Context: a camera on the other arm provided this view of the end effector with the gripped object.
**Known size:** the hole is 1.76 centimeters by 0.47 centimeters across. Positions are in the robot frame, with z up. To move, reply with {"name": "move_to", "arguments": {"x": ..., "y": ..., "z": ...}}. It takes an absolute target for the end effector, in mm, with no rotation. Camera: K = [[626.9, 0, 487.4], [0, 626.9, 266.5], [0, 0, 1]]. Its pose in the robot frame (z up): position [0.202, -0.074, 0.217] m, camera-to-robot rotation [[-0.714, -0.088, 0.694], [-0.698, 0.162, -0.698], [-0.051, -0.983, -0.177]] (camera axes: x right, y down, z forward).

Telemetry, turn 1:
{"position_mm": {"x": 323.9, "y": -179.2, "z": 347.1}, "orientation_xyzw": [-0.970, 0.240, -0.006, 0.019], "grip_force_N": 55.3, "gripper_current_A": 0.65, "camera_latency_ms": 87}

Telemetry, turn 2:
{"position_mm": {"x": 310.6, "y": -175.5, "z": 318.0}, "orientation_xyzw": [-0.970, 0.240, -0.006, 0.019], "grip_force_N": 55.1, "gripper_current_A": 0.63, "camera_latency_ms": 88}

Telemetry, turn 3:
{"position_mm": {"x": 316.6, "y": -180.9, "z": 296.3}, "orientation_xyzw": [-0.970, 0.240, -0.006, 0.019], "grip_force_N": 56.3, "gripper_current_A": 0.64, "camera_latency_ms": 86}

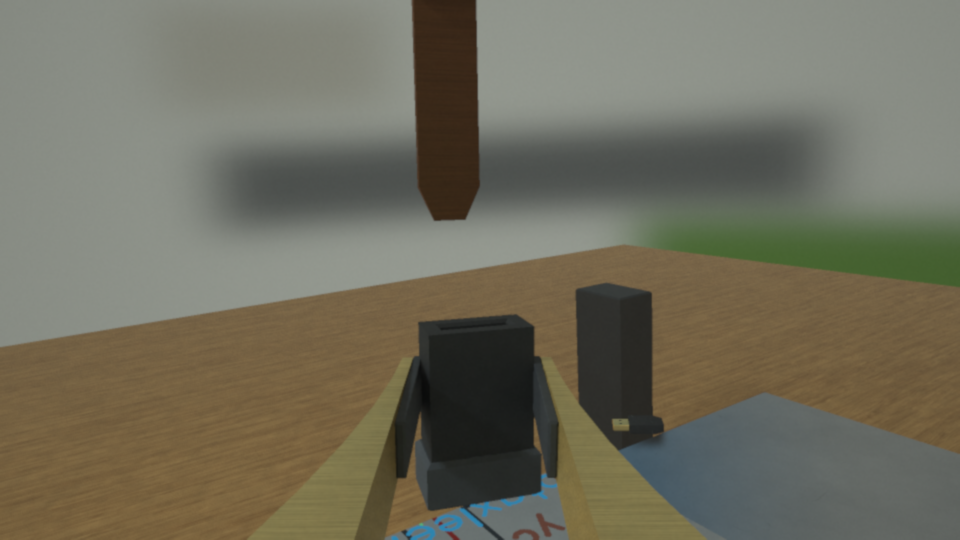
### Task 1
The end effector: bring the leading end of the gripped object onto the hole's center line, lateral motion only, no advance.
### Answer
{"name": "move_to", "arguments": {"x": 313.4, "y": -186.1, "z": 296.0}}
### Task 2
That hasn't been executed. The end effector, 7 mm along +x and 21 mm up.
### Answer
{"name": "move_to", "arguments": {"x": 323.6, "y": -180.9, "z": 317.3}}
